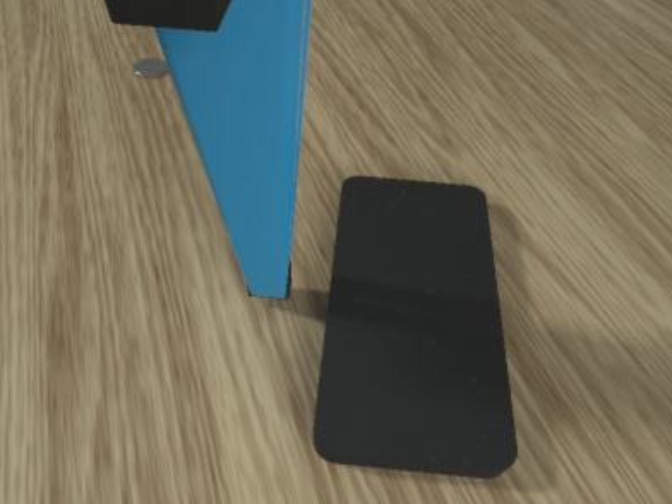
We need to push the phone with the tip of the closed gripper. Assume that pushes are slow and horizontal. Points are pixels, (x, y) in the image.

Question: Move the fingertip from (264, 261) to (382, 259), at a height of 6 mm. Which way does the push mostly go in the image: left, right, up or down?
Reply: right

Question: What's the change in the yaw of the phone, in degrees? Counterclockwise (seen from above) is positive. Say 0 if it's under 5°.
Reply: -18
